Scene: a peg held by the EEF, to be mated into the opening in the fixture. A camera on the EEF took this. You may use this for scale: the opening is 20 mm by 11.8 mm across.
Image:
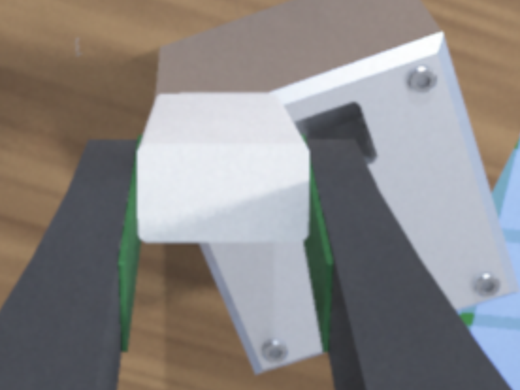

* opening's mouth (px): (311, 150)
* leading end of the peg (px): (217, 129)
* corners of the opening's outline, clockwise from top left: (242, 139), (358, 99), (379, 160), (266, 198)
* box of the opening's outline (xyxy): [242, 99, 379, 198]
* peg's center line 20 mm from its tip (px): (219, 151)
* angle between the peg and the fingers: 13°
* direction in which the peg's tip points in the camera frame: [0.00, -0.14, 0.99]
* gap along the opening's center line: 4.6 mm
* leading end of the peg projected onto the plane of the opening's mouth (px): (216, 118)
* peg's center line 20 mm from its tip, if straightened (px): (220, 186)
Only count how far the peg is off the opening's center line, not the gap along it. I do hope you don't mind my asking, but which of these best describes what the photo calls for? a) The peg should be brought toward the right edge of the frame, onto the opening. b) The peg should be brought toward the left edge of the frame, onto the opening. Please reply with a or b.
a
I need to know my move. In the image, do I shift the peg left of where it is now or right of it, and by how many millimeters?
Right of it, 14.7 mm
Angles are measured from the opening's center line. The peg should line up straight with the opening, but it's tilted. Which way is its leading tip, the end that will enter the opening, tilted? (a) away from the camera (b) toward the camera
a
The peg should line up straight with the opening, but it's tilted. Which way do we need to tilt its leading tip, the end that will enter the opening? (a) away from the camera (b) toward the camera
b
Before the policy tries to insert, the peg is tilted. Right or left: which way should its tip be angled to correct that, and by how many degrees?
Right, 2 degrees
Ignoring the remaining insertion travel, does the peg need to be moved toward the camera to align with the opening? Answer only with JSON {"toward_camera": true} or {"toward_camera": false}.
{"toward_camera": false}
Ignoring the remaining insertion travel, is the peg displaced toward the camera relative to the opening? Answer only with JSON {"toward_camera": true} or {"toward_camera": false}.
{"toward_camera": true}
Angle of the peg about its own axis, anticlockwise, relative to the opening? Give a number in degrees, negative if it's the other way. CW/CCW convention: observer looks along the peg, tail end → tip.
-20
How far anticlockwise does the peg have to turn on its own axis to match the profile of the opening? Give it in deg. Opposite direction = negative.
20
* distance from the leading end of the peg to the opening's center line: 16.8 mm
